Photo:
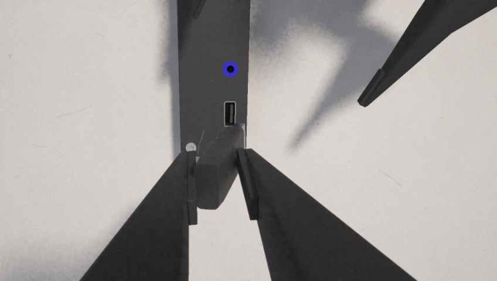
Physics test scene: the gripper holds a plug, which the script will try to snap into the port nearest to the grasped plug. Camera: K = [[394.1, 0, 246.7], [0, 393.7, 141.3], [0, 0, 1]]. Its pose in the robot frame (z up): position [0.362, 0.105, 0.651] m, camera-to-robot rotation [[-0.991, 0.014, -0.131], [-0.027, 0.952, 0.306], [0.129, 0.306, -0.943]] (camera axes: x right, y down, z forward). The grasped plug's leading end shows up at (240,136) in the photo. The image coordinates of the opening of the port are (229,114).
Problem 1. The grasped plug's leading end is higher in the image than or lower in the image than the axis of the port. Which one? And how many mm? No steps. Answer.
0 mm
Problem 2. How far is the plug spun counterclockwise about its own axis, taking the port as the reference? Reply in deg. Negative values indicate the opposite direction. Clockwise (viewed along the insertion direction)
+3
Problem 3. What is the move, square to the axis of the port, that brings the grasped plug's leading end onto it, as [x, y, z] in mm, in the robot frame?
[0.6, 0.4, 0.0]
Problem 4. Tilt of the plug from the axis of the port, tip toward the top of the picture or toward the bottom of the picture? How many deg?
down, 1 degree
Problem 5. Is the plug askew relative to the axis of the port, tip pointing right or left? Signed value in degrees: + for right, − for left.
+17
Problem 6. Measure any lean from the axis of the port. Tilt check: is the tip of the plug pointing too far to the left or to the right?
right
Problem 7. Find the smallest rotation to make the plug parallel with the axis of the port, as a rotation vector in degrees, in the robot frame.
[0, -17, 0]
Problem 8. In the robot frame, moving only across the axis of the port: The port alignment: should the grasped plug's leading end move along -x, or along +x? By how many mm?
+x, 1 mm
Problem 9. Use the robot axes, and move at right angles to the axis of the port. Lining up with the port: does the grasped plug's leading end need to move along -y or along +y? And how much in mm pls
0 mm
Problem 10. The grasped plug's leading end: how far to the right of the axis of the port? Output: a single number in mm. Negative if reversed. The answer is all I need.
+1
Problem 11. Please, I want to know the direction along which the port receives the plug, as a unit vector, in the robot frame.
[0.00, 0.00, -1.00]
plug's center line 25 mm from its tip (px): (227,156)
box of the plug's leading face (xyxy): [234, 122, 245, 150]
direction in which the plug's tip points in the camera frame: [0.17, -0.29, 0.94]
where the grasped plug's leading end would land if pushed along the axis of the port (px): (231,113)
